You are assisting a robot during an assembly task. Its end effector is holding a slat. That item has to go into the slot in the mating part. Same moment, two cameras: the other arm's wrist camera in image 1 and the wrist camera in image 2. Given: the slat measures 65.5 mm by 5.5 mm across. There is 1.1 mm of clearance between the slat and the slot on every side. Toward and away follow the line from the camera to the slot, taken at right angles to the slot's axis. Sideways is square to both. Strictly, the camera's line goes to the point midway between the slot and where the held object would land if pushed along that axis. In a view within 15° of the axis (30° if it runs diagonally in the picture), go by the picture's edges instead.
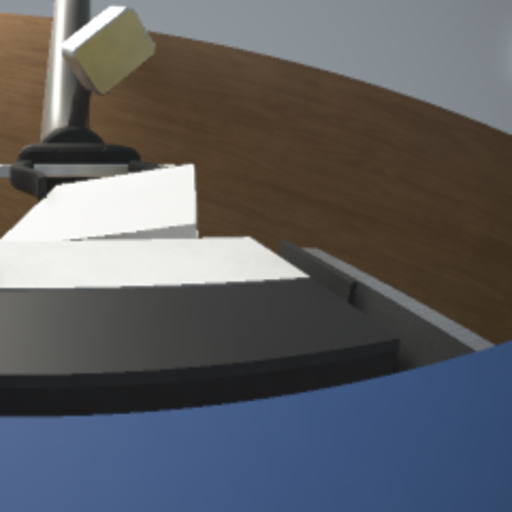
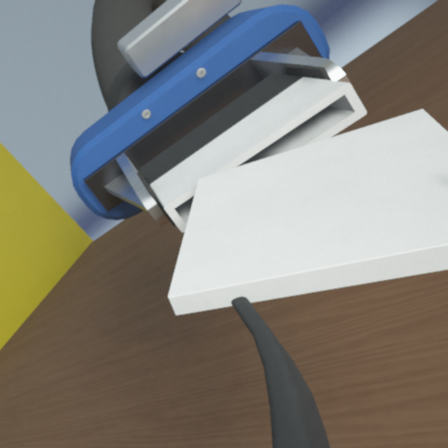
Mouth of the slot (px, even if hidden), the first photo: [128, 263]
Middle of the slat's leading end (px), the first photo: [89, 245]
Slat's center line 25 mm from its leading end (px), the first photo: [103, 219]
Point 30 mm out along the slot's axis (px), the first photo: [110, 234]
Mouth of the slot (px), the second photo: [259, 163]
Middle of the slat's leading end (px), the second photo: [300, 155]
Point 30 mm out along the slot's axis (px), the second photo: [294, 183]
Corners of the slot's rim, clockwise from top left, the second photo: [174, 208], [344, 94], [355, 112], [185, 223]
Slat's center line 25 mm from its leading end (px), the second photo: [306, 181]
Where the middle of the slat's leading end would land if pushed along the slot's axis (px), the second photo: [281, 146]
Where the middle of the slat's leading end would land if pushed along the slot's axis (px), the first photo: [96, 262]
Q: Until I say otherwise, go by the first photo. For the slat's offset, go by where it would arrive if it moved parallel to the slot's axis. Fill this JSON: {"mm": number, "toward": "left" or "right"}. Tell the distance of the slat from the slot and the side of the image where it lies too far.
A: {"mm": 8, "toward": "left"}
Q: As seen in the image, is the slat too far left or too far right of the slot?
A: Too far left
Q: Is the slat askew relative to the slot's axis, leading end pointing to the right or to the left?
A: Left
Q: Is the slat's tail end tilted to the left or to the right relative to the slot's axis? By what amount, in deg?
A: 18.9° right
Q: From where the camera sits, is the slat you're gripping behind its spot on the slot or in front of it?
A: In front
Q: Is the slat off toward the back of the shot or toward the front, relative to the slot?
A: Toward the front
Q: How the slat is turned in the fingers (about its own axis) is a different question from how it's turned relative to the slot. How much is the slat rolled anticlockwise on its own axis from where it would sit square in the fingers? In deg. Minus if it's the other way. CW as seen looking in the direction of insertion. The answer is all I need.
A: -13.8
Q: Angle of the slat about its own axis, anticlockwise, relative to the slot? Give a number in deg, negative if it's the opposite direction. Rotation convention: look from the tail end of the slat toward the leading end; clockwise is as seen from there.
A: -12.9
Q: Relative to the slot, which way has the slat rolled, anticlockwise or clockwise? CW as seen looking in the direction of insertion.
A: Clockwise
